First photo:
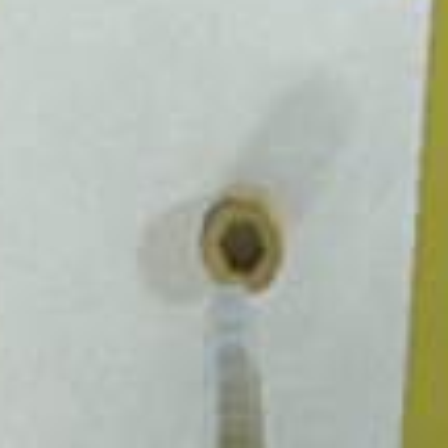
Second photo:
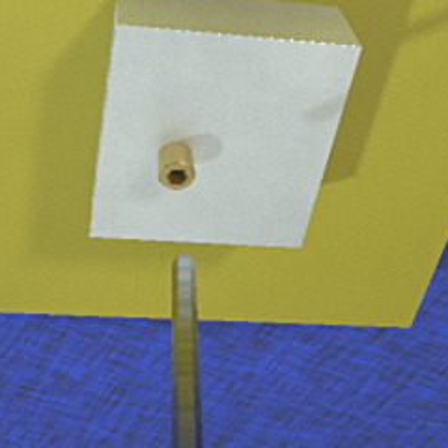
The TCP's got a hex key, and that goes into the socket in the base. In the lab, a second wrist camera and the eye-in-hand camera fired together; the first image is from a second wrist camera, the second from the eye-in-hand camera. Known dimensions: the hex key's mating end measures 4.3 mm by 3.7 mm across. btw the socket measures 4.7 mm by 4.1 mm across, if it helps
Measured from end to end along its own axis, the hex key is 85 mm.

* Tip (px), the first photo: x=230, y=309
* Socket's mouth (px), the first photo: x=241, y=247
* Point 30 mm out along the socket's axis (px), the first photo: x=223, y=353
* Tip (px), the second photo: x=183, y=262
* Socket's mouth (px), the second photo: x=176, y=177
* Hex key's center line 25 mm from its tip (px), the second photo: x=186, y=404
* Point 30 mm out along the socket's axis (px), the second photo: x=188, y=317
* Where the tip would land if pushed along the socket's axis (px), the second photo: x=176, y=177
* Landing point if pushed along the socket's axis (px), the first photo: x=241, y=245

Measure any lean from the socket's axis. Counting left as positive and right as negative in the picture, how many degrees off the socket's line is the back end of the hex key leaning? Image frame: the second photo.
3.0°

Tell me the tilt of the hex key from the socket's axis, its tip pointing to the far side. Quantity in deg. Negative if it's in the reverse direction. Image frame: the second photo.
7.7

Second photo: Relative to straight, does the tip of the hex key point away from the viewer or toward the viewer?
away

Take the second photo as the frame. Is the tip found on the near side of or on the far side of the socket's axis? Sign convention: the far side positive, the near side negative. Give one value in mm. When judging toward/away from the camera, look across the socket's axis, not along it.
0.1

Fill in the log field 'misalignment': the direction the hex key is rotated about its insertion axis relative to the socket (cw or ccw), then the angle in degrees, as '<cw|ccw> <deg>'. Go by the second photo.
ccw 9.1

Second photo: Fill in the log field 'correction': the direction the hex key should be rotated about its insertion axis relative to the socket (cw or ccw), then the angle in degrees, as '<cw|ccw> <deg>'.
cw 9.1
